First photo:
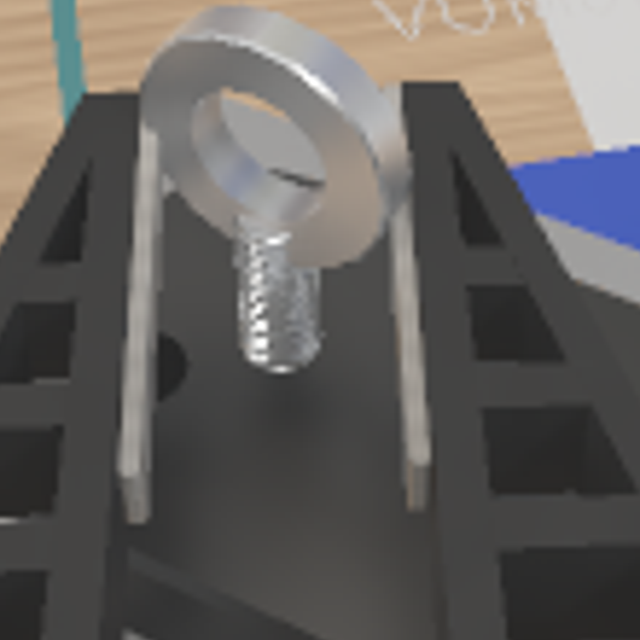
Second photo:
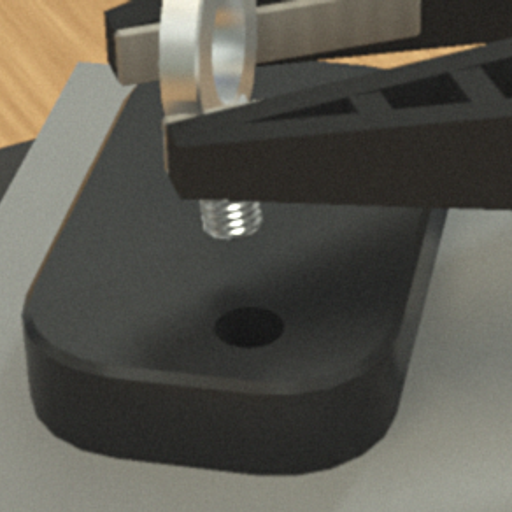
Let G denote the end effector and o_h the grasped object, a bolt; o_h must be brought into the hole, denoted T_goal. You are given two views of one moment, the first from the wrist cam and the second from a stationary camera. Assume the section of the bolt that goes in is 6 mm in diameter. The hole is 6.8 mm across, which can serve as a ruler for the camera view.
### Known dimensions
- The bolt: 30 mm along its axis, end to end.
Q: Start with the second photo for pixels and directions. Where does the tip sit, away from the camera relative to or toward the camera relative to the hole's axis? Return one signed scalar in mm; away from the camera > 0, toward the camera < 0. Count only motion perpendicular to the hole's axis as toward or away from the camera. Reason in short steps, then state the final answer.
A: The second photo: tip at [233, 224], hole at [249, 327]
The first photo: tip at [281, 343], hole at [143, 368]
Let g be the gap along the axis, d the offset away from the second photo's camera, and s the offset to the right in the second photo
s ≈ -1.3 mm
In the second photo it looks 10.2 mm out along the axis: 0.81 g + 0.59 d = 10.2
In the first photo it looks 10.3 mm across the axis (right is positive): 0.91 d - 0.42 s = 10.3
Solving: g = 4.8 mm, d = 10.7 mm
So: 10.7

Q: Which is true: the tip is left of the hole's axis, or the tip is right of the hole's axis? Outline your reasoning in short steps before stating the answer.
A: Tip at [233, 224], hole at [249, 327]
Gap along the axis ≈ 4.8 mm
Pushed straight in, it lands at [234, 264]
Its miss has a component of 13.4 px left
Scale that way ≈ 10.15 px/mm
Offset = 13.4 / 10.15 = 1.3 mm
So: left

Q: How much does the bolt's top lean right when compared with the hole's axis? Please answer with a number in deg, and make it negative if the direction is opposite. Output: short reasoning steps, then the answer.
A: Tip at [233, 224]
20 mm back along its center line: [211, 48]
If it were straight, that would be at [227, 44]
The difference has a component of 16.5 px left
At about 10.74 px/mm, that's 16.5 / 10.74 = 1.5 mm
Its top leans asin(1.5 / 20) = 4° that way, so its tip points right
So: -4

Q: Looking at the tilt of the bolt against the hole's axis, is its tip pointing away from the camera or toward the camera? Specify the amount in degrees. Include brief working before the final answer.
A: Tip at [233, 224]
20 mm back along its center line: [211, 48]
If it were straight, that would be at [227, 44]
The difference has a component of 2.6 px toward the camera
At about 5.23 px/mm, that's 2.6 / 5.23 = 0.5 mm
Its top leans asin(0.5 / 20) = 1° that way, so its tip points away from the camera
So: away, 1°
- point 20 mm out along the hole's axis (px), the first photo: [120, 196]
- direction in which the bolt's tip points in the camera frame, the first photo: [0.00, 0.80, 0.60]
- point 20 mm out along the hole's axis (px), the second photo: [244, 149]
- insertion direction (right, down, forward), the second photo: [0.02, 0.78, 0.62]
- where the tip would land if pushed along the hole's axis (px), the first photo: [283, 381]

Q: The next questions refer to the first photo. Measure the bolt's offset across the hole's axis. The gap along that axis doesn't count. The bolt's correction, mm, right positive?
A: -10.5 mm

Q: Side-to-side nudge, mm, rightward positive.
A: -10.5 mm
